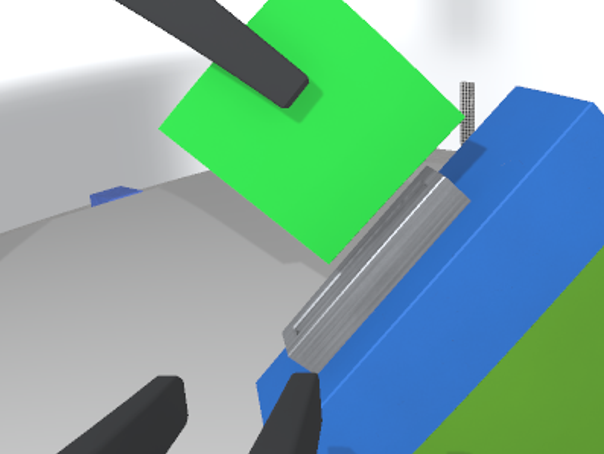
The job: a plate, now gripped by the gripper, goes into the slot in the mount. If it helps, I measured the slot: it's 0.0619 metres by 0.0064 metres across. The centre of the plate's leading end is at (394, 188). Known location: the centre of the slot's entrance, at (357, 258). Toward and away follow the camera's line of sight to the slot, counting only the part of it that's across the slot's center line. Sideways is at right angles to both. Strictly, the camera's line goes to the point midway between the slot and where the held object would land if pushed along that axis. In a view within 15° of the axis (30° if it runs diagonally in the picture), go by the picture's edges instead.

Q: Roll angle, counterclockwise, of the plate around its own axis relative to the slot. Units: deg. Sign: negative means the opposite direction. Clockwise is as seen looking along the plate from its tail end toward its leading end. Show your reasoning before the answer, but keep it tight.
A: Across its leading end, its midline runs from (328, 261) to (462, 116)
Matched to the slot, that would run from (328, 263) to (461, 115)
So it's rolled about 2° clockwise
So: -2

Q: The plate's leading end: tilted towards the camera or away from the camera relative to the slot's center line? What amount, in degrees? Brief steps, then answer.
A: Leading end at (394, 188)
30 mm back along its center line: (321, 124)
If it were straight, that would be at (321, 125)
The difference has a component of 0.7 px away from the camera
At about 0.74 px/mm, that's 0.7 / 0.74 = 0.9 mm
Its tail end leans asin(0.9 / 30) = 2° that way, so its leading end points towards the camera
So: Towards, 2°
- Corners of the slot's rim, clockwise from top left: (420, 181), (426, 185), (296, 335), (293, 327)
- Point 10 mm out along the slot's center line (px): (334, 239)
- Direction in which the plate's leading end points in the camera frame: [0.71, 0.56, 0.44]
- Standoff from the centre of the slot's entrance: 6.0 mm
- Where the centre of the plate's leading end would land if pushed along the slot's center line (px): (408, 200)
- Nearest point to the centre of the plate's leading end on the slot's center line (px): (343, 246)
